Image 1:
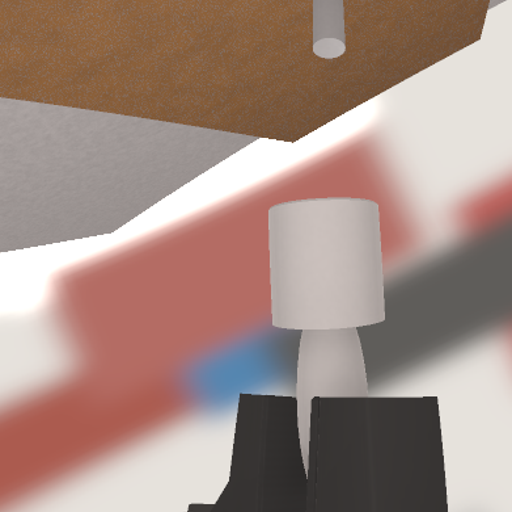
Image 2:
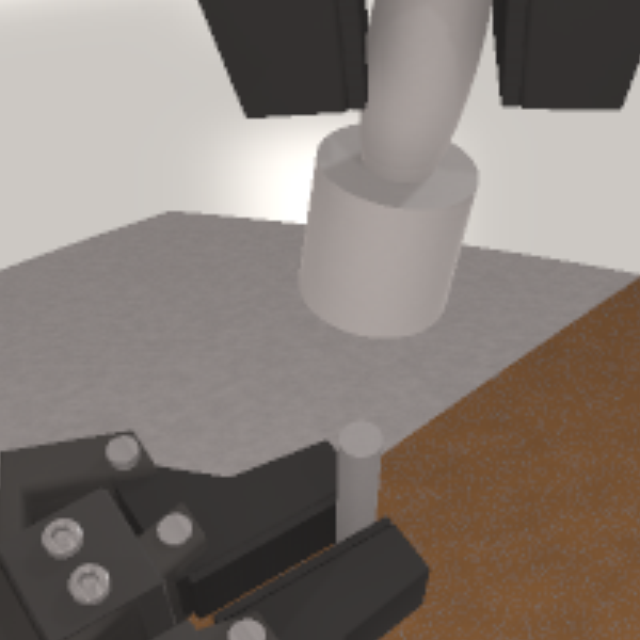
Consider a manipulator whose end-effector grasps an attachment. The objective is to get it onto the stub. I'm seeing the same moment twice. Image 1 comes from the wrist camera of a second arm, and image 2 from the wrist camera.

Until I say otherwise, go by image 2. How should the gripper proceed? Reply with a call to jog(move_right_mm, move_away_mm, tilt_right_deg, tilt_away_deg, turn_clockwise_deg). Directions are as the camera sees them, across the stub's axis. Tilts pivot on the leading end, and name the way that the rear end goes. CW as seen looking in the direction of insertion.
jog(-0.2, 1.3, -6, -8, 0)
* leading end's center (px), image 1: [323, 207]
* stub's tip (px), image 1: [329, 48]
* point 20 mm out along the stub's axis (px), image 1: [330, 160]
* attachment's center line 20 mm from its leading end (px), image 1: [330, 358]
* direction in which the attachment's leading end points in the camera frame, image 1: [-0.05, -0.98, 0.21]
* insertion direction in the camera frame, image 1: [0.00, -0.93, 0.36]
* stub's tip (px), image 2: [360, 439]
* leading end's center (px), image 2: [372, 291]
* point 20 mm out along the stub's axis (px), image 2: [368, 328]
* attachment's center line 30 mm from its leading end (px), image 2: [430, 14]
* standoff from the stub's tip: 27.1 mm
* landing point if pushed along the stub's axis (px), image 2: [361, 447]
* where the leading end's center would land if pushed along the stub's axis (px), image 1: [322, 45]
